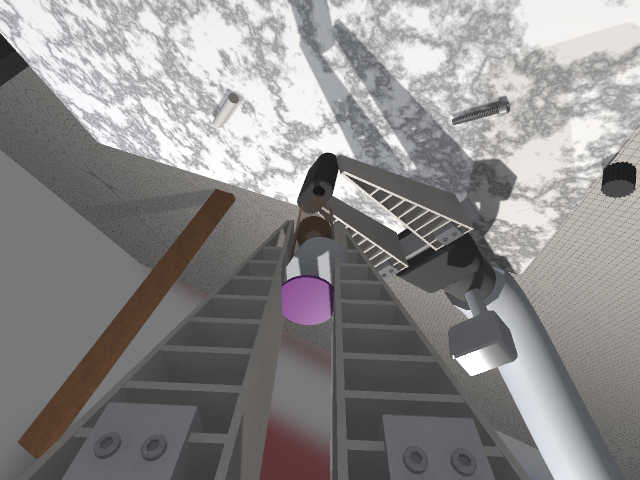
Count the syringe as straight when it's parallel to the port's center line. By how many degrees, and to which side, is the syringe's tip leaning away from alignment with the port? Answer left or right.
4 degrees, left
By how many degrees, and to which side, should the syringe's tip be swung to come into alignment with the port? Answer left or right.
4 degrees, right
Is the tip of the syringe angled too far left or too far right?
Too far left
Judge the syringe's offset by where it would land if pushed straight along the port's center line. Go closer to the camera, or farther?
Closer.
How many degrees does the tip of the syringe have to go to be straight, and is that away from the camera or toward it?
10°, toward the camera
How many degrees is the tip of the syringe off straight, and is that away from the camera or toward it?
10°, away from the camera
